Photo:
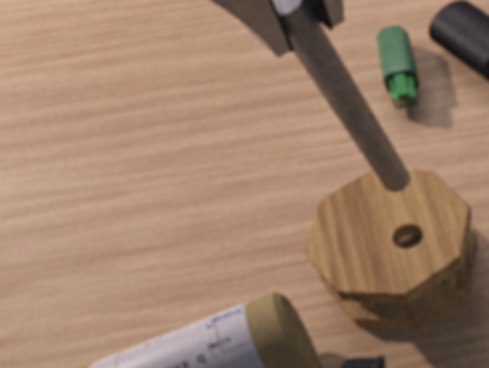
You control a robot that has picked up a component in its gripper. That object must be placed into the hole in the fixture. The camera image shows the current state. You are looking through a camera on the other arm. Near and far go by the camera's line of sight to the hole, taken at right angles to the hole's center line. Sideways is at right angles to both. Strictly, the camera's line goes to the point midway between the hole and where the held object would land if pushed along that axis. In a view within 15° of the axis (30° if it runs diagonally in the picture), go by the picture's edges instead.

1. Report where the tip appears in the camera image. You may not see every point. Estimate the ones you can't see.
(397, 180)
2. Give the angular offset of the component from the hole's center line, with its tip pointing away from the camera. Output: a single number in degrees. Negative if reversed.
3
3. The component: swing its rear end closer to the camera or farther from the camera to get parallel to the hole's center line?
Farther
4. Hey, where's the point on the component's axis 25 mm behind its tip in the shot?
(369, 137)
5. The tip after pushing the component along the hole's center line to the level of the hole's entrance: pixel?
(407, 210)
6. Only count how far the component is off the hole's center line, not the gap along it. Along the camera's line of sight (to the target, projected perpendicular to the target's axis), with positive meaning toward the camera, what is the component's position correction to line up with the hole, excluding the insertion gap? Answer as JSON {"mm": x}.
{"mm": 12.5}
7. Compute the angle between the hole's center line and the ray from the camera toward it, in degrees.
40
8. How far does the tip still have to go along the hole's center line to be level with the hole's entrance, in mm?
17.4 mm
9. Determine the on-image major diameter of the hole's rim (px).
32
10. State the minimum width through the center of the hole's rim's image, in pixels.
24
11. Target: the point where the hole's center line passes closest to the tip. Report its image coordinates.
(396, 206)
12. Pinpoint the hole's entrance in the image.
(407, 236)
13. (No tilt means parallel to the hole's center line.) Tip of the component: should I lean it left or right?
Left.
